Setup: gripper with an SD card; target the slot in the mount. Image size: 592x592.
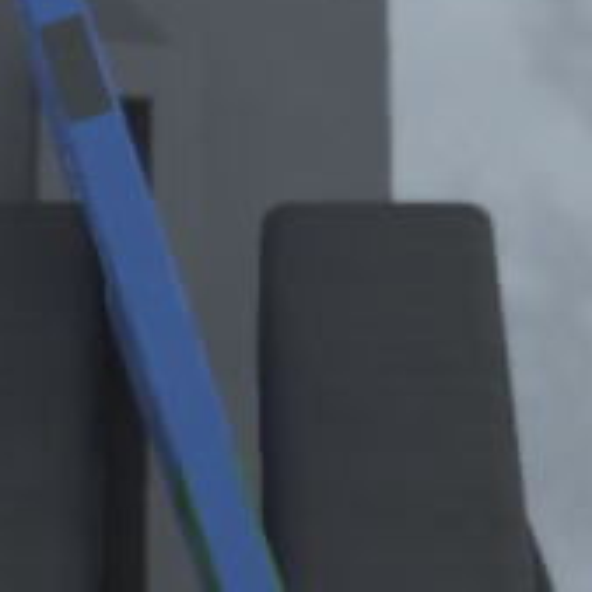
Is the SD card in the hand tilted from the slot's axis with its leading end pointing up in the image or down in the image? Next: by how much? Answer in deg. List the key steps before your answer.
Leading end at (150, 365)
30 mm back along its center line: (141, 270)
If it were straight, that would be at (338, 211)
The difference has a component of 63.8 px down in the image
At about 28.05 px/mm, that's 63.8 / 28.05 = 2.3 mm
Its back end leans asin(2.3 / 30) = 4° that way, so its leading end points up in the image
Final answer: 4 deg up
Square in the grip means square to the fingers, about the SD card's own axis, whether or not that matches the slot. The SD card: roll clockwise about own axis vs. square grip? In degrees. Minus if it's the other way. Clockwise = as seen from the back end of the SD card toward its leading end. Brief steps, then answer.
Across its leading end, its midline runs from (128, 372) to (172, 357)
Square in the fingers, that would run from (127, 365) to (173, 365)
So it's rolled about 19° counterclockwise
Final answer: -19
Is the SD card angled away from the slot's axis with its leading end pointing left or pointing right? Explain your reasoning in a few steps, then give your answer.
Leading end at (150, 365)
30 mm back along its center line: (141, 270)
If it were straight, that would be at (338, 211)
The difference has a component of 191.9 px left
At about 27.47 px/mm, that's 191.9 / 27.47 = 7.0 mm
Its back end leans asin(7.0 / 30) = 13° that way, so its leading end points right
Final answer: right
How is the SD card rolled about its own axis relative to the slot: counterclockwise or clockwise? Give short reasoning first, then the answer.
Across its leading end, its midline runs from (128, 372) to (172, 357)
Matched to the slot, that would run from (127, 364) to (173, 365)
So it's rolled about 20° counterclockwise
Final answer: counterclockwise
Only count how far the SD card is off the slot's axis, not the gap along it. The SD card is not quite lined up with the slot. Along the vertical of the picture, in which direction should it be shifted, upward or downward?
Upward
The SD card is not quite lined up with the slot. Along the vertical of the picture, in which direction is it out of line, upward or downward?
Downward
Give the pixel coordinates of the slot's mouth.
(119, 345)
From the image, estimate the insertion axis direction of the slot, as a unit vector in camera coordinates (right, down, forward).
[-0.23, 0.38, 0.89]
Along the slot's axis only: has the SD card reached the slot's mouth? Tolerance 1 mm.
no
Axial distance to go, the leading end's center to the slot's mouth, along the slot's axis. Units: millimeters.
6.9 mm
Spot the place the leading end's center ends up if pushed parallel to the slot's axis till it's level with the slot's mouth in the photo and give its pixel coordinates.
(118, 391)
